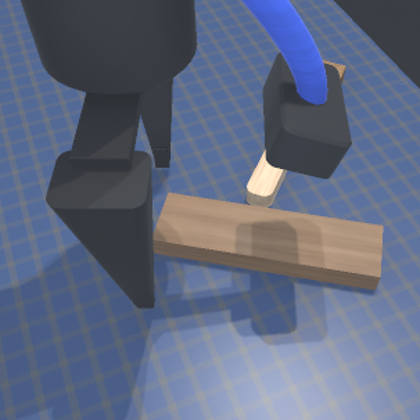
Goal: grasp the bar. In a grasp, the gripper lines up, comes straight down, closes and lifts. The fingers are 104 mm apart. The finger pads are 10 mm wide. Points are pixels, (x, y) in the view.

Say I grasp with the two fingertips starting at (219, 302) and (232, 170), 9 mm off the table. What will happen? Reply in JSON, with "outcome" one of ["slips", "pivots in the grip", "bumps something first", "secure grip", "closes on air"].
{"outcome": "secure grip"}
